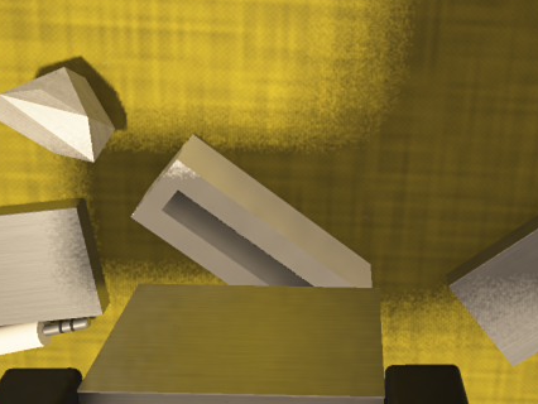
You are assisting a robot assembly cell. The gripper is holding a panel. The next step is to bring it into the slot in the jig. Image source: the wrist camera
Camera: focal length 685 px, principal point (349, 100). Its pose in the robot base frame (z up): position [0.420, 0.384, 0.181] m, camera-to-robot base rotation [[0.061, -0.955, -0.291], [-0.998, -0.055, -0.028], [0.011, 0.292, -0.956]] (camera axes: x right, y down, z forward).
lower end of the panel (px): (259, 298)
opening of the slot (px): (252, 258)
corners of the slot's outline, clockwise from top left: (177, 189), (340, 304), (322, 323), (161, 210)
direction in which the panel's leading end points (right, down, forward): [0.01, -0.28, 0.96]
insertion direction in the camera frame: [-0.01, -0.29, 0.96]
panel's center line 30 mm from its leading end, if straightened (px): (240, 392)
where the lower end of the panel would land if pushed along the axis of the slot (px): (272, 235)
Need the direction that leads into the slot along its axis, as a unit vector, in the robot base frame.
[0.00, 0.00, -1.00]
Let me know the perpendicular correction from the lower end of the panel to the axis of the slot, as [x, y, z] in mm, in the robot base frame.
[-7.3, 4.9, 0.0]
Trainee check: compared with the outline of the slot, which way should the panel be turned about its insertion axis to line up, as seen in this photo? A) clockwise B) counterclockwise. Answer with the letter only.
A
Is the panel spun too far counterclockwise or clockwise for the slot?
Counterclockwise
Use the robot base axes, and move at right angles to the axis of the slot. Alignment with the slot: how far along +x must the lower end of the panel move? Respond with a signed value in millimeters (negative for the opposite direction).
-7
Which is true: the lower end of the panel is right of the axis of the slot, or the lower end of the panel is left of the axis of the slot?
right
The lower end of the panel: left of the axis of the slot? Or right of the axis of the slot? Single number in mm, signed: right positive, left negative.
+4
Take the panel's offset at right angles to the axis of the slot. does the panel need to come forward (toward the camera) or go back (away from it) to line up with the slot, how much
back, 8 mm
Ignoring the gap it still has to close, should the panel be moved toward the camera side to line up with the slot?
No
